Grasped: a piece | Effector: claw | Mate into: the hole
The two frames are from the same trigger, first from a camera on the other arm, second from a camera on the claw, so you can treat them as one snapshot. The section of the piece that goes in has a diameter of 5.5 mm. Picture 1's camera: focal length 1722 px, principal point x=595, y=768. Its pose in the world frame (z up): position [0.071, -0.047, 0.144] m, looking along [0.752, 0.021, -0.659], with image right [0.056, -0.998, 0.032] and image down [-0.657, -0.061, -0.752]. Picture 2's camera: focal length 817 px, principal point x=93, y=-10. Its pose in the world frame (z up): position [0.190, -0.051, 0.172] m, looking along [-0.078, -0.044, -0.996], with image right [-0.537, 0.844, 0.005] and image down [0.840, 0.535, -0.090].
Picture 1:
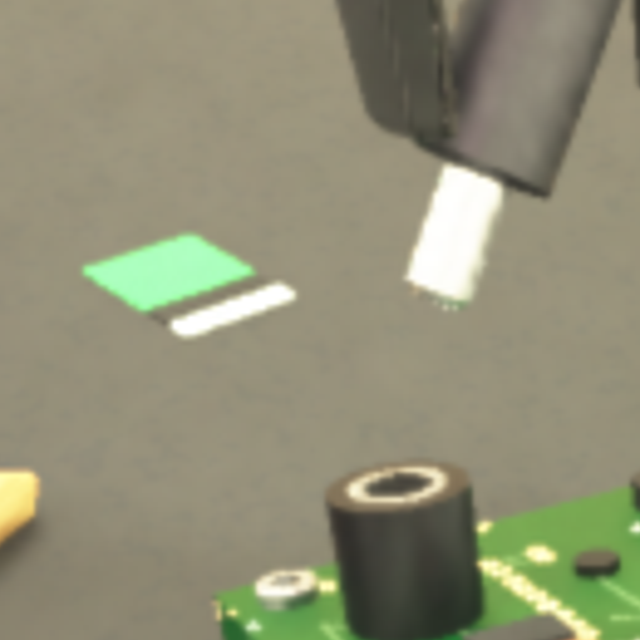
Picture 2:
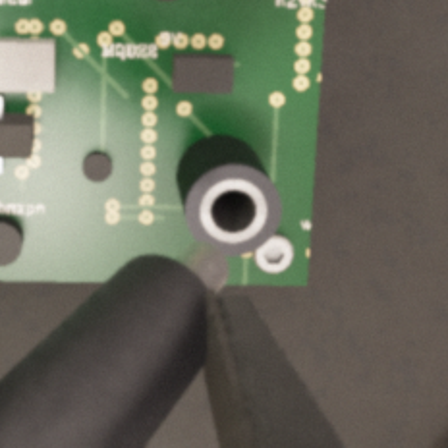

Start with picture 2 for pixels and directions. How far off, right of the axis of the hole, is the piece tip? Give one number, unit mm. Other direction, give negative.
-4.8
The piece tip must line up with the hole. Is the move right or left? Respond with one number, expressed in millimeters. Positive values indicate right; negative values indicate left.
+4.8
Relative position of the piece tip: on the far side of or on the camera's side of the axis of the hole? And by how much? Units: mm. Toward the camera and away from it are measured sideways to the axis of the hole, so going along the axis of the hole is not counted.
Camera's side, 2.3 mm
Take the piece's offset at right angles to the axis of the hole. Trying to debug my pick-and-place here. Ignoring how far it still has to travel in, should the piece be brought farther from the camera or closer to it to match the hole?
Farther
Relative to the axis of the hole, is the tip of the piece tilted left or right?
Right
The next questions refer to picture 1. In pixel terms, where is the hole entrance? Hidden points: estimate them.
x=397, y=485
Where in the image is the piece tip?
x=434, y=301
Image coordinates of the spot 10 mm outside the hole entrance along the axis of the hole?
x=380, y=369
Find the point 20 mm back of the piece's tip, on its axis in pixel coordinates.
x=520, y=58
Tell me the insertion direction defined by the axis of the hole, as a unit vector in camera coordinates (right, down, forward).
[0.08, 0.87, 0.48]
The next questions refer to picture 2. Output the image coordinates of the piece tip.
x=208, y=261
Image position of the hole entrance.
x=233, y=211
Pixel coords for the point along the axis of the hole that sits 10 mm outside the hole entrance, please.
x=247, y=247
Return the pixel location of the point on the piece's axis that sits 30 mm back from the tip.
x=60, y=428
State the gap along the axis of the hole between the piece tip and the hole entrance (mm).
14.7 mm
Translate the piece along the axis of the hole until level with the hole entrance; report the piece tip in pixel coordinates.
x=192, y=206
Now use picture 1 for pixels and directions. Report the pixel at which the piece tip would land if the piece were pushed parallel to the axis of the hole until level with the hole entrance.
x=456, y=473
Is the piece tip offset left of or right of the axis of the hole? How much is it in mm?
Right, 5.1 mm
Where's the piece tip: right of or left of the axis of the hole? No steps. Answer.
Right
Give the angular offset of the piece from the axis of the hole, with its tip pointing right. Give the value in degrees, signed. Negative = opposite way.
-28
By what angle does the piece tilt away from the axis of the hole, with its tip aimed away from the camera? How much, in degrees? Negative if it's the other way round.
-14
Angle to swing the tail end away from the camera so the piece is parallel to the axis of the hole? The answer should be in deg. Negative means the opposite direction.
-14
